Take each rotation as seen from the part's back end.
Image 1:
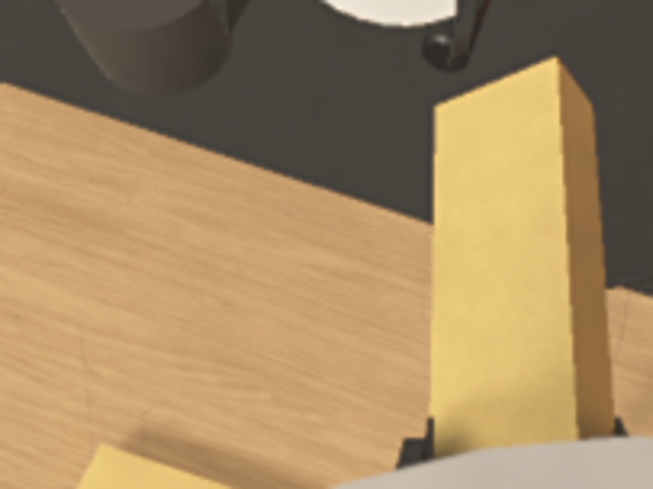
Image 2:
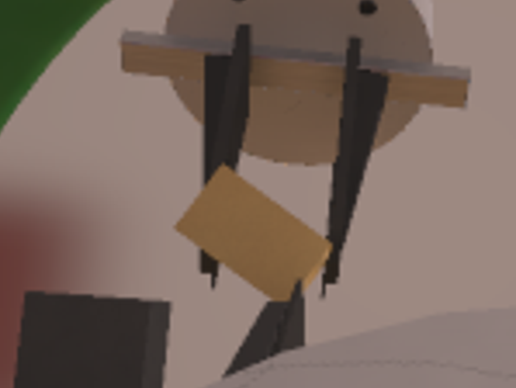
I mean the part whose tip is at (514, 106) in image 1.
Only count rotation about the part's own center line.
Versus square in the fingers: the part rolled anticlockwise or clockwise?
anticlockwise
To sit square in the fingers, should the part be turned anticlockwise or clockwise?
clockwise
